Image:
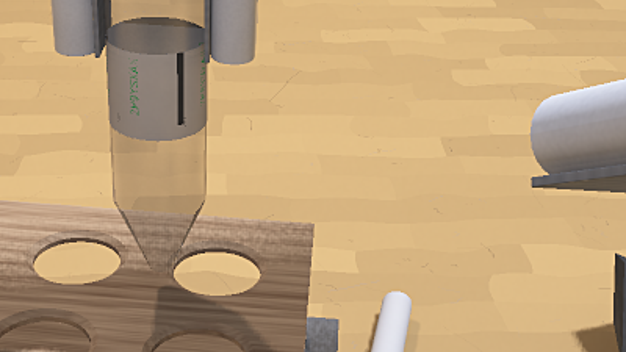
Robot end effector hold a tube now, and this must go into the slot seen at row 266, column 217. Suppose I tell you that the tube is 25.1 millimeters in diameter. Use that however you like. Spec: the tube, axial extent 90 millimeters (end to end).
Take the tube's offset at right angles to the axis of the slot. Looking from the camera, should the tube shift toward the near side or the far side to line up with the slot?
Far side
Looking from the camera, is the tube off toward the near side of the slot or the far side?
Near side
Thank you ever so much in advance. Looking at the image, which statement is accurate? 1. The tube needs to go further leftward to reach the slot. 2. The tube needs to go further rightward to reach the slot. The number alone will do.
2
